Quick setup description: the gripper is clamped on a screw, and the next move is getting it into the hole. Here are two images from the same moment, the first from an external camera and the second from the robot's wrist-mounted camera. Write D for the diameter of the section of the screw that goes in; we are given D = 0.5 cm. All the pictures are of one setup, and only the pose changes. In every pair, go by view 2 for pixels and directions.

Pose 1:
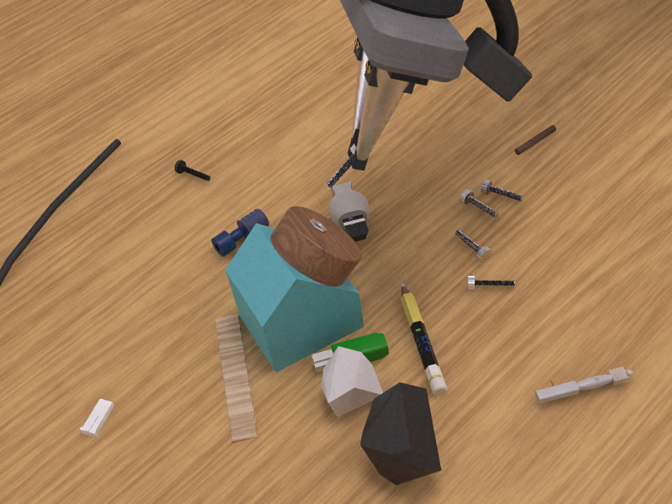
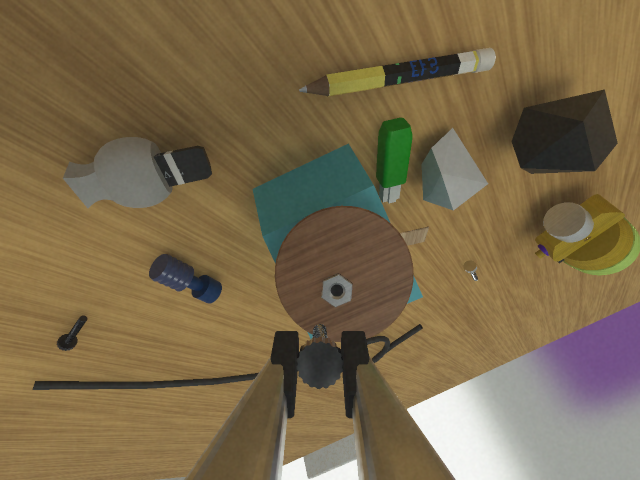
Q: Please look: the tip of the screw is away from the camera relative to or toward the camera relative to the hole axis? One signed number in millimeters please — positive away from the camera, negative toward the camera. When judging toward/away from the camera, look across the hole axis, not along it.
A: 8.1
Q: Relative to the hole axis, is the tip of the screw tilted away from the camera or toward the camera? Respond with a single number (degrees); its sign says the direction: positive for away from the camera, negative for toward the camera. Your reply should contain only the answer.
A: 7
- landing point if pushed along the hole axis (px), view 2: (322, 308)
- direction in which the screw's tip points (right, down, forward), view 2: [0.00, 0.02, 1.00]

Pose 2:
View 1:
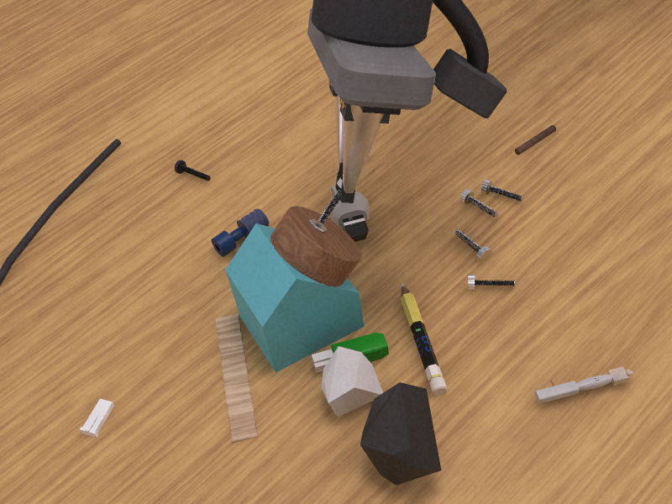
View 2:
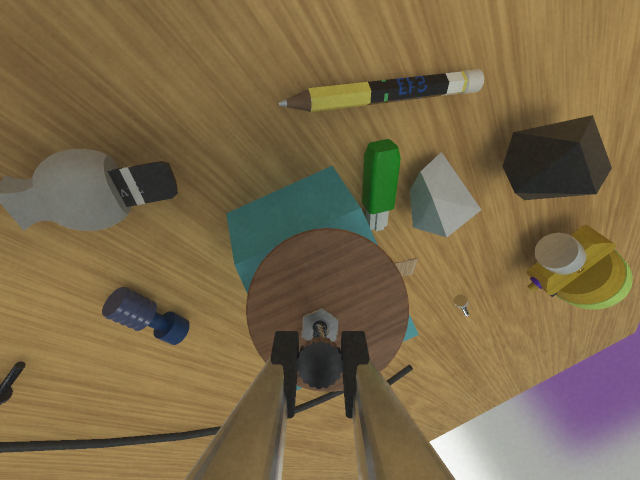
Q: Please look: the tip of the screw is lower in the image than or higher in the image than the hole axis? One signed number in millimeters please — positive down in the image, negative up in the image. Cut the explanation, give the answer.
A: 0.0
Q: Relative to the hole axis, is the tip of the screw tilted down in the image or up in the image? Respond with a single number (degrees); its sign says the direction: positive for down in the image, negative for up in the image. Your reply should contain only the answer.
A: 0
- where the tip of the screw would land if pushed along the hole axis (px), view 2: (319, 328)
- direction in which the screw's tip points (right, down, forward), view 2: [0.00, 0.02, 1.00]
